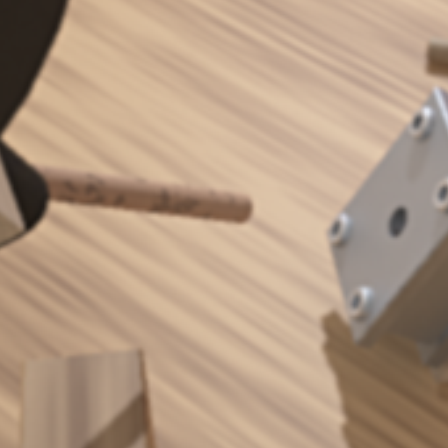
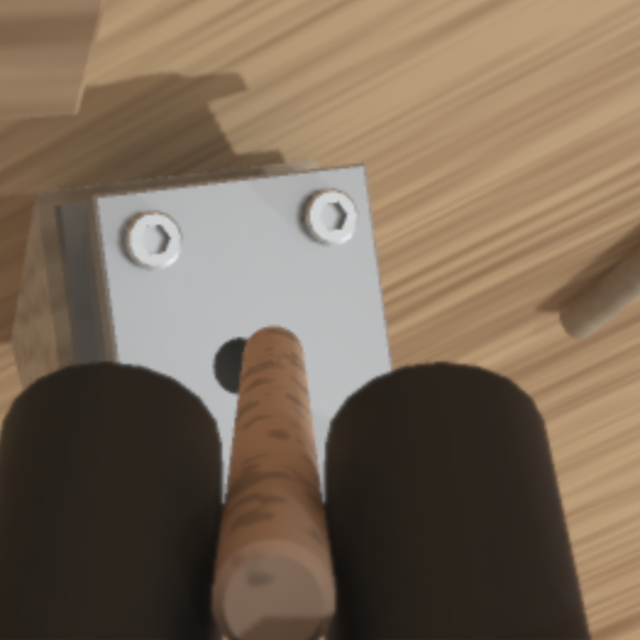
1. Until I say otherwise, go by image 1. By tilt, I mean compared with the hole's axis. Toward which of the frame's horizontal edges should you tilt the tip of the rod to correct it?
Toward the bottom edge
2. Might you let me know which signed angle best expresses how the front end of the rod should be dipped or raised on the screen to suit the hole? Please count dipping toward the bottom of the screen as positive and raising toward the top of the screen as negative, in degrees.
+8°
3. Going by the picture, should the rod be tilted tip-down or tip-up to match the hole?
tip-down
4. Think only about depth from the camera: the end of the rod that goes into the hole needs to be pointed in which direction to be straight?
Toward the camera
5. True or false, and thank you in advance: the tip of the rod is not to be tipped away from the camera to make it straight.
True
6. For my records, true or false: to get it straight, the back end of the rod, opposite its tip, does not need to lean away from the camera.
False
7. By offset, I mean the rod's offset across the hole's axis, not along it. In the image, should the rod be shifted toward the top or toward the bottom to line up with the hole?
Toward the top
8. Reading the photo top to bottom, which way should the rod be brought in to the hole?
Toward the top
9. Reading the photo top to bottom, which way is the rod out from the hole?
Toward the bottom
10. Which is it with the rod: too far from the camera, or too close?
Too close to the camera, 4.3 mm.
